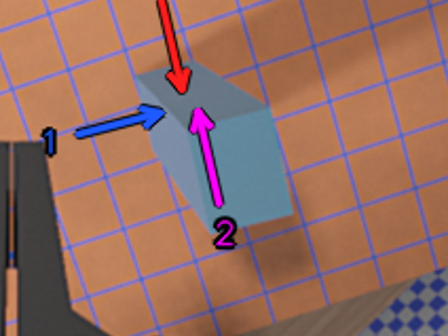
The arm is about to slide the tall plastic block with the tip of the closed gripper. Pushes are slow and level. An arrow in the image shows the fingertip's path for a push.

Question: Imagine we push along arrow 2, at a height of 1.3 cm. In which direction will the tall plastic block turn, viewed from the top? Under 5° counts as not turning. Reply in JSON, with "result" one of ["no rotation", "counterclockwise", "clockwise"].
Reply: {"result": "counterclockwise"}
